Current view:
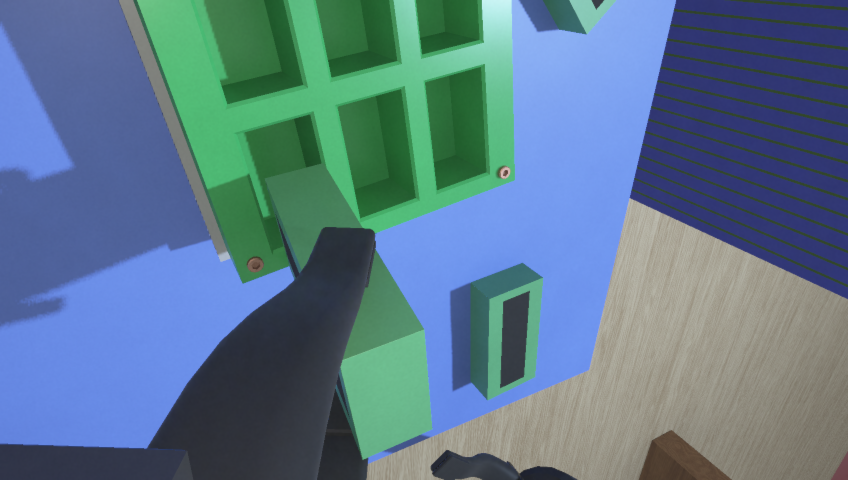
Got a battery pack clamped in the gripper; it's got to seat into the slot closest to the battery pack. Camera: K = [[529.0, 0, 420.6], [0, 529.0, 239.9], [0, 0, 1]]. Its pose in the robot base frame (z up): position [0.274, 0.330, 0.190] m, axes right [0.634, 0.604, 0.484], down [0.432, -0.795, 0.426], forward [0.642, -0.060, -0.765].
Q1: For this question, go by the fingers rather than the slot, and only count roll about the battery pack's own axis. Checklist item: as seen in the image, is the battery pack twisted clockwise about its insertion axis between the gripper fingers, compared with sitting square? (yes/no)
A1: No
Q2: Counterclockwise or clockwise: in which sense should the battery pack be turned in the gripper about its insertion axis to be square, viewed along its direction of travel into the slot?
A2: Clockwise
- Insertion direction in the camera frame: [-0.48, -0.43, 0.76]
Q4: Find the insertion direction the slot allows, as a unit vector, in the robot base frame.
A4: [0.00, 0.00, -1.00]
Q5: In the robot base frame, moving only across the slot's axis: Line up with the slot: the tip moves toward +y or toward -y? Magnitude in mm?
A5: +y, 6 mm
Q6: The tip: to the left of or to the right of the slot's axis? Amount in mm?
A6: Right, 2 mm
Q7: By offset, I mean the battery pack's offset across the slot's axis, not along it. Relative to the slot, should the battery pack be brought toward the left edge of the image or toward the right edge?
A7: It should be brought toward the left edge.
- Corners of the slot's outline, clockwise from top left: [237, 135], [311, 114], [337, 228], [274, 251]
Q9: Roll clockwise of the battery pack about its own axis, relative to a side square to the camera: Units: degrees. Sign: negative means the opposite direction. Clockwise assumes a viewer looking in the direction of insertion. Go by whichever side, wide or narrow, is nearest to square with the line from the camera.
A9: 10
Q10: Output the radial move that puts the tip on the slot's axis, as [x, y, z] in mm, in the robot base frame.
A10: [-8.2, 5.8, 0.0]
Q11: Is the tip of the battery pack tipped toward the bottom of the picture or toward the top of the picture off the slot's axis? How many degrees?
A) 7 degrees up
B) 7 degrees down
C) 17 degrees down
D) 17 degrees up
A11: A
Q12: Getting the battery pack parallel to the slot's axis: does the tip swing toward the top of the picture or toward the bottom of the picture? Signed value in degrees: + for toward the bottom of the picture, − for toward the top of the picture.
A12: 7
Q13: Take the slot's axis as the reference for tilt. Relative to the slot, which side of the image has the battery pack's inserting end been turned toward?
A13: Right
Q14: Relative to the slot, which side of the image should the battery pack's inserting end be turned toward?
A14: Left
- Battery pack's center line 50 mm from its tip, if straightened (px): [373, 302]
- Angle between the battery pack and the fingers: 27 degrees
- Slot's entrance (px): [292, 185]
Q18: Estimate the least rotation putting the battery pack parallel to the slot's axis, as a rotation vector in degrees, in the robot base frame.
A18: [-9, -2, 0]
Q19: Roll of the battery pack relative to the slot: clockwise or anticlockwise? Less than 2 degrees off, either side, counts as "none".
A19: none
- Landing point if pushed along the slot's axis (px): [301, 213]
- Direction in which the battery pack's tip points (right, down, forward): [-0.40, -0.55, 0.73]
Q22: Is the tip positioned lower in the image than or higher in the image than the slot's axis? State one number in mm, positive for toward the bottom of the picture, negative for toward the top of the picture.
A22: 10
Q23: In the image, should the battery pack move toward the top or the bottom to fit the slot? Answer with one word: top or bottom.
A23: top
